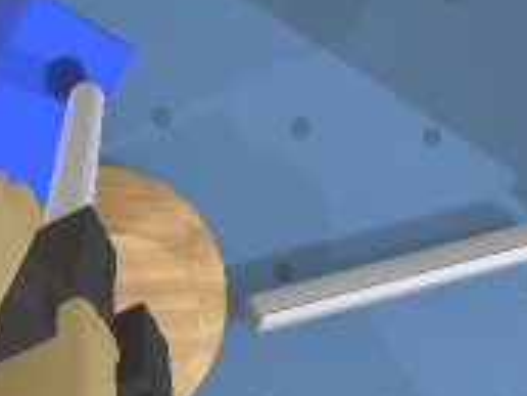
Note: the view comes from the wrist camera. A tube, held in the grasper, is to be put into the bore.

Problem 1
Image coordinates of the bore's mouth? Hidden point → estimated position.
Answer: (67, 77)
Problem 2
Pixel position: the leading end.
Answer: (86, 98)
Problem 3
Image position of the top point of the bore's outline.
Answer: (70, 56)
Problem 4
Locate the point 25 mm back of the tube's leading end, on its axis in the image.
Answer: (81, 130)
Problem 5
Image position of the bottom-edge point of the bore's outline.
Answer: (64, 99)
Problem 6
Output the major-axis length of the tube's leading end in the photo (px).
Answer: 35
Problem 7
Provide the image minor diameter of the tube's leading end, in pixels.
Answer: 33
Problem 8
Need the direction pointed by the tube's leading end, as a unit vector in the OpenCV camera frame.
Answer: [0.12, -0.37, 0.92]
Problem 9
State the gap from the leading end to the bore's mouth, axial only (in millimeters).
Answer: 5.1
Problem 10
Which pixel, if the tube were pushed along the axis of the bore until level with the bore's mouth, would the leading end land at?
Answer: (79, 97)
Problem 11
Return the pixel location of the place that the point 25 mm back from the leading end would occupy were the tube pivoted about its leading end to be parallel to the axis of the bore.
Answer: (122, 104)
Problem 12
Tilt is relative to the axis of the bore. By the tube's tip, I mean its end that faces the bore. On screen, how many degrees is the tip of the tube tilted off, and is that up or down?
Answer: 14°, up
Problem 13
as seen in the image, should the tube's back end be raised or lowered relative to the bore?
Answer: it should be raised.
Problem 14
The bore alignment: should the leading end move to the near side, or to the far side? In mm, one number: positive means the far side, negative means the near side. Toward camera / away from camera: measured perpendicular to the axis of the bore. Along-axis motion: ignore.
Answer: -3.5
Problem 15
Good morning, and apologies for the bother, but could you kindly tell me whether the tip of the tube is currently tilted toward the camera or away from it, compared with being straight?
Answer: Away
